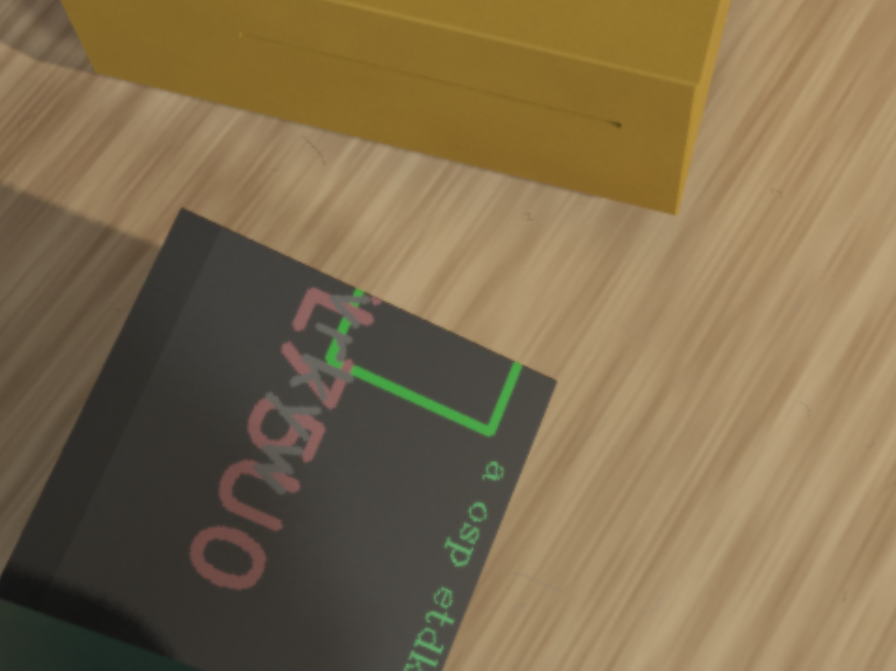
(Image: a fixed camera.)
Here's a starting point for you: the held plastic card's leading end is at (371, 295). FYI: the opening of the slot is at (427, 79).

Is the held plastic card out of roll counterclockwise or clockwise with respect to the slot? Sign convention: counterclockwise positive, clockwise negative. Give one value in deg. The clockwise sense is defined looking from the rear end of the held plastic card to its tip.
-20
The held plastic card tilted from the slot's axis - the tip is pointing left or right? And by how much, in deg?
5° right
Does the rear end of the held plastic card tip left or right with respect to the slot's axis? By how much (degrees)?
5° left
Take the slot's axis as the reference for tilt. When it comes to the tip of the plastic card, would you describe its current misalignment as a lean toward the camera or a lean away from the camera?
Toward
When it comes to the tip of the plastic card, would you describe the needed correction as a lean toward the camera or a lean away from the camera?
Away
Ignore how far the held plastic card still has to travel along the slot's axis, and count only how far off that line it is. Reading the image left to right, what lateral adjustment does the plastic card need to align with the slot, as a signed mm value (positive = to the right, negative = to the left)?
-2.1 mm
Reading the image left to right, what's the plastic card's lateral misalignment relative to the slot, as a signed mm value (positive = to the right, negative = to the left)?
+2.1 mm
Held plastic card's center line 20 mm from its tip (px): (307, 441)
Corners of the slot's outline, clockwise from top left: (244, 33), (615, 121), (615, 126), (246, 38)
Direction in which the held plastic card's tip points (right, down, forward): [0.38, -0.87, 0.32]
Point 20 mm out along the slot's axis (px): (383, 209)
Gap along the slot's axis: 31.0 mm
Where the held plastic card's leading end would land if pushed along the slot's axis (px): (440, 88)
